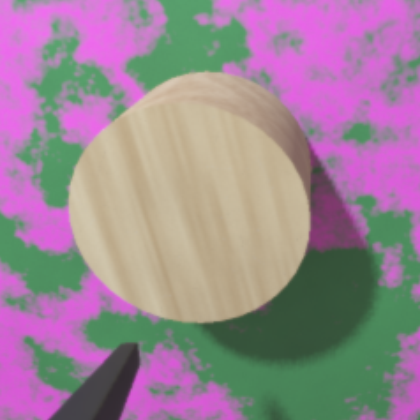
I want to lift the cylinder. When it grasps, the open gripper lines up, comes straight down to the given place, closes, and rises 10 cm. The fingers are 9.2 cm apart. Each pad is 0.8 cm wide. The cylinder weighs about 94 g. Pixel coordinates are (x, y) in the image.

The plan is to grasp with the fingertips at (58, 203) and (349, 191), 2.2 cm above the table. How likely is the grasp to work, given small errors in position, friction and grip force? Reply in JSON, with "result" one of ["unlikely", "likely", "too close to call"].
{"result": "likely"}
